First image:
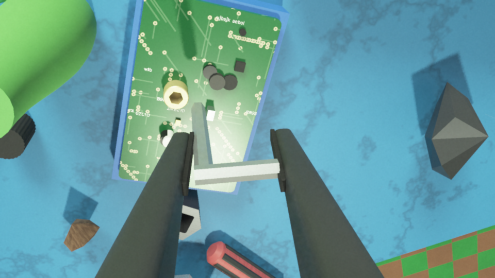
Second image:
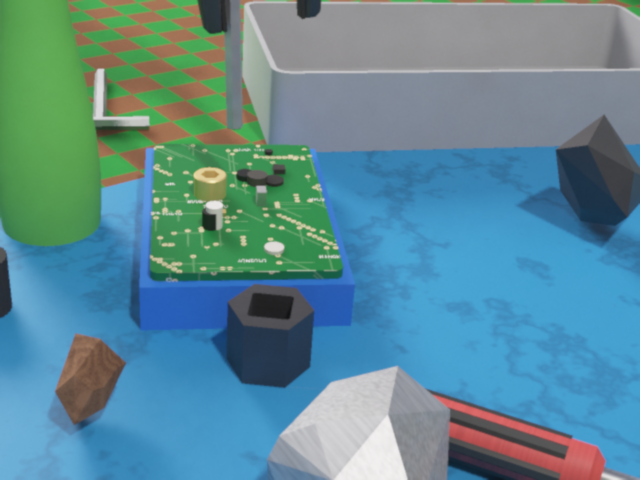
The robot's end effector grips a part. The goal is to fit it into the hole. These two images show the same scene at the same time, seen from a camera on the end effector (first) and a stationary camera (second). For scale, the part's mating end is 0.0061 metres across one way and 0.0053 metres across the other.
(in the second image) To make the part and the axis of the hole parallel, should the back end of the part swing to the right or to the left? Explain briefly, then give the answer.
Tip at (234,127)
30 mm back along its center line: (233,46)
If it were straight, that would be at (236,48)
The difference has a component of 3.6 px to the left
At about 2.85 px/mm, that's 3.6 / 2.85 = 1.3 mm
Its back end leans asin(1.3 / 30) = 2° that way, so its tip points to the right
Final answer: Right

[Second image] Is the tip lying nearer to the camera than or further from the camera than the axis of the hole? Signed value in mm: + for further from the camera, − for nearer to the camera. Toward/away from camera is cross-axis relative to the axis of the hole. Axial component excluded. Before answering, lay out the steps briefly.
The second image: tip at (234,127), hole at (210,174)
The first image: tip at (198,107), hole at (176,98)
Let g be the gap along the axis, d the offset away from the second image's camera, and s the offset to the right in the second image
s ≈ 8.7 mm
In the second image it looks 17.2 mm out along the axis: 0.9 g + 0.44 d - 0.01 s = 17.2
In the first image it looks 4.2 mm out along the axis: 0.39 g - 0.9 d + 0.22 s = 4.2
Solving: g = 16.9 mm, d = 4.8 mm
Final answer: 4.8

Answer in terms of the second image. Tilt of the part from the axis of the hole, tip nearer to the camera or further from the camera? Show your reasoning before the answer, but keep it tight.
Tip at (234,127)
30 mm back along its center line: (233,46)
If it were straight, that would be at (236,48)
The difference has a component of 2.6 px further from the camera
At about 0.95 px/mm, that's 2.6 / 0.95 = 2.7 mm
Its back end leans asin(2.7 / 30) = 5° that way, so its tip points nearer to the camera
Final answer: Nearer

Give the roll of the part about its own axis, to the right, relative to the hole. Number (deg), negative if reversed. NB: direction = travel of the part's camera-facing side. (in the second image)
15
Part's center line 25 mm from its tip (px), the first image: (200,127)
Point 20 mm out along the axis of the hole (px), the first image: (176,115)
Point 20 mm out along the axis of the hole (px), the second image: (210,124)
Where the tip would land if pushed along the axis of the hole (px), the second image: (233,169)
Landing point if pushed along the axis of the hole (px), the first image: (196,93)

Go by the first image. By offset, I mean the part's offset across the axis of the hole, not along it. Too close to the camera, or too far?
Too close.

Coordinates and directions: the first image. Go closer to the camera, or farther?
Farther.

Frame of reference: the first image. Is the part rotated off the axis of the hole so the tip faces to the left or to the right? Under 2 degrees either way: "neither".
neither

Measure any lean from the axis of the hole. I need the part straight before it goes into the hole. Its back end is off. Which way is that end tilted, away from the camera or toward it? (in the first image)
Toward the camera.

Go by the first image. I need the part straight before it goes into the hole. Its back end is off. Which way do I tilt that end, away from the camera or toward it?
Away from the camera.
